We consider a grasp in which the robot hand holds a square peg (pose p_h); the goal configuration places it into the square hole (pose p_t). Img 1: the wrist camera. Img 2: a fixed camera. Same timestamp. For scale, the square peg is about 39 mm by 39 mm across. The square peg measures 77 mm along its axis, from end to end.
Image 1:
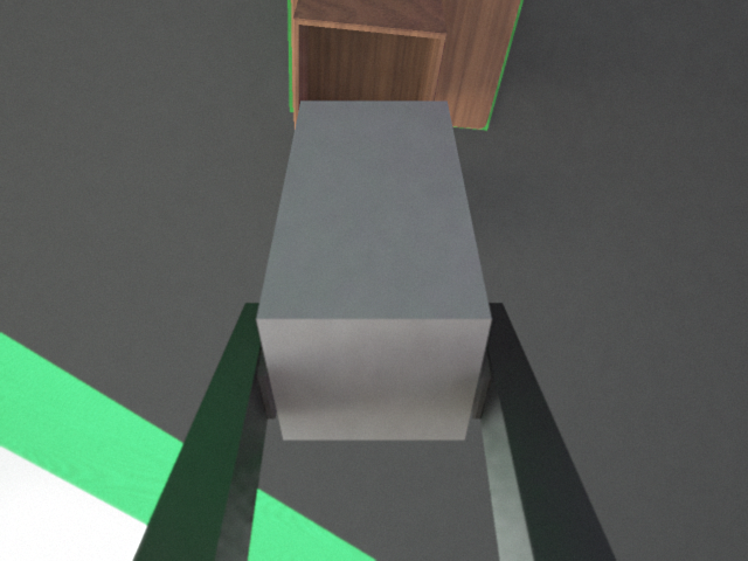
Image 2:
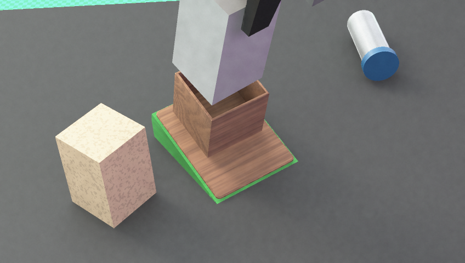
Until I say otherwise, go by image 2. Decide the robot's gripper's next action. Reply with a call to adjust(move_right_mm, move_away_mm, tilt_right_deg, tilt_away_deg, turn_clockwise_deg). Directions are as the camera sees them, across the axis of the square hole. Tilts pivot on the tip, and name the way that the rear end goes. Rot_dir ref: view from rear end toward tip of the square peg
adjust(3.9, 8.3, -3, -1, 5)
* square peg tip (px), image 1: [373, 164]
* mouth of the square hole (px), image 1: [364, 97]
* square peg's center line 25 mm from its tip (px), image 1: [373, 217]
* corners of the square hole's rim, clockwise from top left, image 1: [298, 24], [441, 39], [419, 158], [298, 147]
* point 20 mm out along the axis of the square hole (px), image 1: [362, 133]
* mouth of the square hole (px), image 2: [222, 82]
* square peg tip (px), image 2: [217, 70]
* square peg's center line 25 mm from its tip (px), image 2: [222, 42]
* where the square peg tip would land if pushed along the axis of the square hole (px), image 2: [214, 92]
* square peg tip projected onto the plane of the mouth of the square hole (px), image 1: [375, 122]

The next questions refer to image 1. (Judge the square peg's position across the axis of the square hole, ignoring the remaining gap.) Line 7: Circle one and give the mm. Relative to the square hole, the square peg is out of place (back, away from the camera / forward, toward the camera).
Back, away from the camera, 8.4 mm

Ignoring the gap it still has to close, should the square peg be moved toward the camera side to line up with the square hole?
Yes

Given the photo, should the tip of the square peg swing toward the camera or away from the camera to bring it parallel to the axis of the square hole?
toward

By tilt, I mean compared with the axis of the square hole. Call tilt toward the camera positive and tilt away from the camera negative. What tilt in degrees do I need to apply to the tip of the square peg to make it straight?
+3°
